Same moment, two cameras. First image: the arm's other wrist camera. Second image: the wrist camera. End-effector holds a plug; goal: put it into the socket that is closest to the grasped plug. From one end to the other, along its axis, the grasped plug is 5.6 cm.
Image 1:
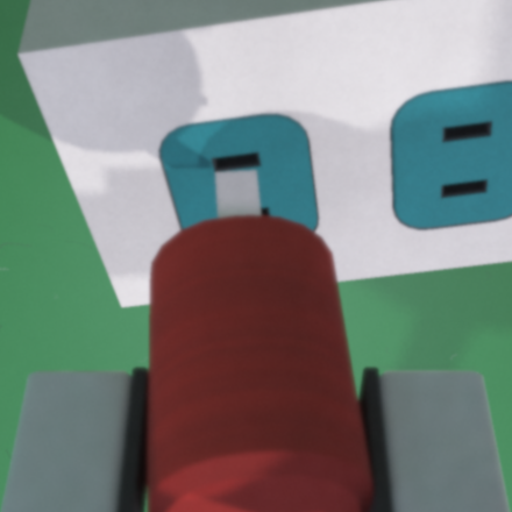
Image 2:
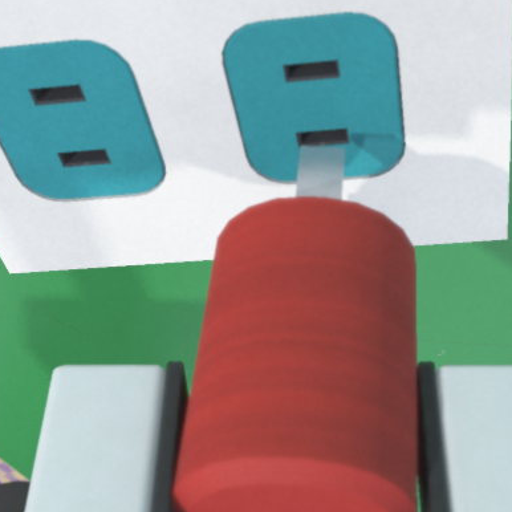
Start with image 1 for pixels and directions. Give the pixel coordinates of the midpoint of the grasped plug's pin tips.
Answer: (236, 203)

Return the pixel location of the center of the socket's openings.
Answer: (242, 190)

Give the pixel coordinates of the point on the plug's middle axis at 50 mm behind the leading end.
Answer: (258, 481)

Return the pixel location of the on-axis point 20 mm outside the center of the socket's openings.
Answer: (245, 276)

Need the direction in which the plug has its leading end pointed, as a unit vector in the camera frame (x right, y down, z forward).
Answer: [-0.07, -0.76, 0.64]

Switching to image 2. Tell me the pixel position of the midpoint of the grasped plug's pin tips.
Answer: (322, 181)

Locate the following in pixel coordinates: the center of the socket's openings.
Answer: (317, 105)

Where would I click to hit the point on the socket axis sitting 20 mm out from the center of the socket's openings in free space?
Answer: (313, 201)

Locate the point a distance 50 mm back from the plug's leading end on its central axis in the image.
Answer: (296, 487)

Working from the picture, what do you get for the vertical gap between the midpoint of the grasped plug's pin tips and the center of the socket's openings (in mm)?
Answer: 9.7 mm

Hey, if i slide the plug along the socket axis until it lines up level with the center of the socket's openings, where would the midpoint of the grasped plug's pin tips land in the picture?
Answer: (323, 137)

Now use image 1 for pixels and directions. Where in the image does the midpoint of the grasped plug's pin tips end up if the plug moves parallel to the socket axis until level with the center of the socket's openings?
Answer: (235, 163)

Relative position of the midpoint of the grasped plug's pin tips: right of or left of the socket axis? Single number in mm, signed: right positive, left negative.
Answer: -1.0

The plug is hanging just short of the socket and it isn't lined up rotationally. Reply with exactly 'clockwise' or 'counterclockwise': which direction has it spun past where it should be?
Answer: clockwise

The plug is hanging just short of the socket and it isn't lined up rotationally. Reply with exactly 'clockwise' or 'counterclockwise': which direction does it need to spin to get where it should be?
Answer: counterclockwise

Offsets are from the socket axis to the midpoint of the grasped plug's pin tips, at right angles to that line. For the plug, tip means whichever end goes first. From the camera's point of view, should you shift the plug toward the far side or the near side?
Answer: The far side

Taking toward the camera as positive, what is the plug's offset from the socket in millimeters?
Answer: 6.1 mm

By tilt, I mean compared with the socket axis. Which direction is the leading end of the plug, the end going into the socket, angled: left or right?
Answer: left

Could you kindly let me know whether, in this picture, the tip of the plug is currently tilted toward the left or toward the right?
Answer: The tip is tilted toward the left.
